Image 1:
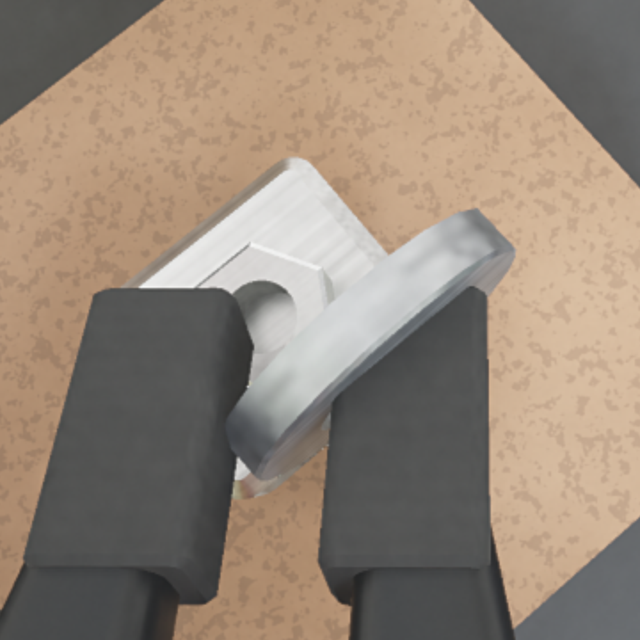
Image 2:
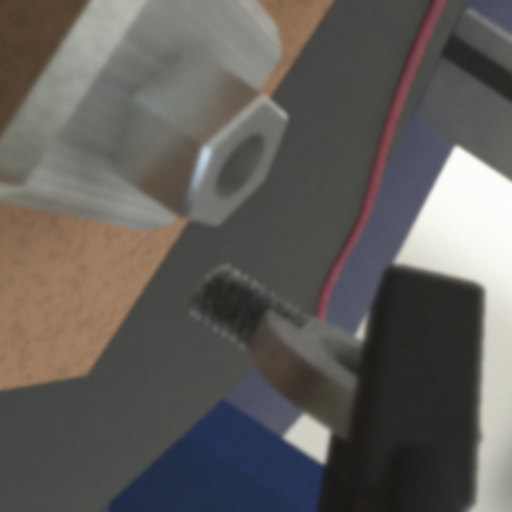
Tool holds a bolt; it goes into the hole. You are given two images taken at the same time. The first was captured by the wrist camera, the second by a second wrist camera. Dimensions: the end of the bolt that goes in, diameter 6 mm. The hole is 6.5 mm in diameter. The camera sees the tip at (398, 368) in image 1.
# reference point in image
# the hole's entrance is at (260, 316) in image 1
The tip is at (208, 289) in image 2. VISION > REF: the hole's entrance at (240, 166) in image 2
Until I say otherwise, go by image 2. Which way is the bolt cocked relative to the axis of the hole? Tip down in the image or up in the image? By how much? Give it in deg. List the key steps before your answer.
Tip at (208, 289)
10 mm back along its center line: (299, 346)
If it were straight, that would be at (298, 348)
The difference has a component of 2.2 px up in the image
At about 10.84 px/mm, that's 2.2 / 10.84 = 0.2 mm
Its back end leans asin(0.2 / 10) = 1° that way, so its tip points down in the image
So: 1 degree down

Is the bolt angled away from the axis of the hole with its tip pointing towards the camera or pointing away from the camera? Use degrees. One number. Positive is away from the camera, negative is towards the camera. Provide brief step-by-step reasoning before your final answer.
Tip at (208, 289)
10 mm back along its center line: (299, 346)
If it were straight, that would be at (298, 348)
The difference has a component of 0.4 px towards the camera
At about 2.2 px/mm, that's 0.4 / 2.2 = 0.2 mm
Its back end leans asin(0.2 / 10) = 1° that way, so its tip points away from the camera
So: 1

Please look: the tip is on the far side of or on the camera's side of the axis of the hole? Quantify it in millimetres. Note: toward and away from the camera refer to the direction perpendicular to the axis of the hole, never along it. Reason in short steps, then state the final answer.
Image 2: tip at (208, 289), hole at (240, 166)
Image 1: tip at (398, 368), hole at (260, 316)
Let g be the gap along the axis, d the offset away from image 2's camera, and s the offset downward in image 2
s ≈ 10.6 mm
In image 2 it looks 3.7 mm out along the axis: 0.93 g + 0.36 d - 0.03 s = 3.7
In image 1 it looks -2.6 mm across the axis (down is positive): -0.91 d + 0.41 s = -2.6
Solving: g = 1.4 mm, d = 7.6 mm
So: 7.6 mm to the far side

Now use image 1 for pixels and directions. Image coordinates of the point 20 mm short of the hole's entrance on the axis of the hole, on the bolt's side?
(201, 278)

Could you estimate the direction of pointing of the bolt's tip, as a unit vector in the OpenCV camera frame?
[0.04, 0.19, 0.98]

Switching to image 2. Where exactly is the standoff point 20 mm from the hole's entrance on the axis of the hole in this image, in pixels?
(438, 296)

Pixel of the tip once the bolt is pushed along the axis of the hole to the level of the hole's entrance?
(197, 281)

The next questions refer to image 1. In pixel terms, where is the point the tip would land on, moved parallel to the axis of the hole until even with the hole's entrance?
(399, 370)
